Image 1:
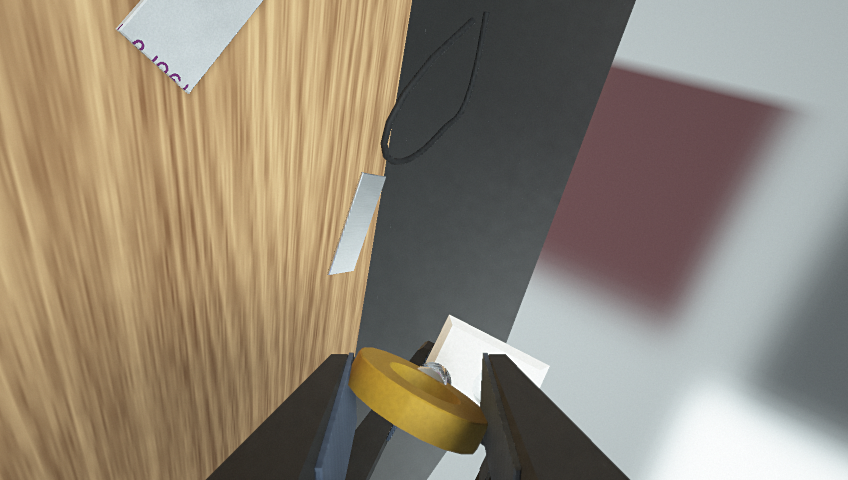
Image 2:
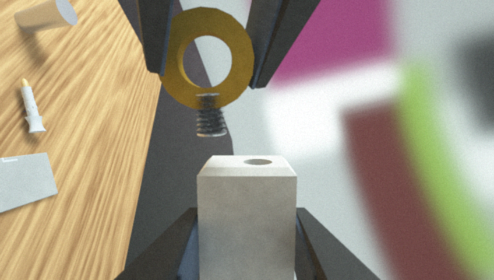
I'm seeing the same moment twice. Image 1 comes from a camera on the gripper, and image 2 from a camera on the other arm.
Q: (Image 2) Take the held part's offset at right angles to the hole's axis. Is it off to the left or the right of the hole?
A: left
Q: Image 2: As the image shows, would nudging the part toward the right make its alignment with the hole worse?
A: No
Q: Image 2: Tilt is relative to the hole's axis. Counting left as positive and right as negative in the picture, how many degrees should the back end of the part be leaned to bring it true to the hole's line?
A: -3°
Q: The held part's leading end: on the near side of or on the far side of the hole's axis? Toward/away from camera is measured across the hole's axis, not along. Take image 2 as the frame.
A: Near side
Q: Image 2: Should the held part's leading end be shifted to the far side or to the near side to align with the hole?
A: Far side
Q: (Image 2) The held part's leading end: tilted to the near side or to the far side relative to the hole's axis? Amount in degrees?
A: Far side, 1°
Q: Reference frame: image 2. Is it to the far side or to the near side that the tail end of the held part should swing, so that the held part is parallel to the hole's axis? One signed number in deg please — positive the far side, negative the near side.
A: 1
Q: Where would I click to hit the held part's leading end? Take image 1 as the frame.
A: [432, 381]
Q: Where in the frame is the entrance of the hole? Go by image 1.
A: [491, 389]
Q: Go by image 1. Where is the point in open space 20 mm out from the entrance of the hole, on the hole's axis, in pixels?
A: [497, 402]
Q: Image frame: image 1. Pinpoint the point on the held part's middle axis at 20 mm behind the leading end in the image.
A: [420, 393]
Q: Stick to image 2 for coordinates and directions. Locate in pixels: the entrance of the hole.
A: [257, 161]
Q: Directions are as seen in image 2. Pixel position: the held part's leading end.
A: [212, 134]
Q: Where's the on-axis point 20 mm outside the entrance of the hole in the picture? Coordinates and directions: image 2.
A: [258, 104]
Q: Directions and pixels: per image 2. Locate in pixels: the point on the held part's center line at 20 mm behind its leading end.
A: [207, 71]
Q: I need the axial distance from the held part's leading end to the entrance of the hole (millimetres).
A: 10.1 mm
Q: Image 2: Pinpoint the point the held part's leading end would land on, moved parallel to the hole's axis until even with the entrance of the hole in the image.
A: [212, 164]
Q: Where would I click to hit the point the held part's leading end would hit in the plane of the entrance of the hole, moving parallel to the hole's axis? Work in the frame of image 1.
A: [435, 376]
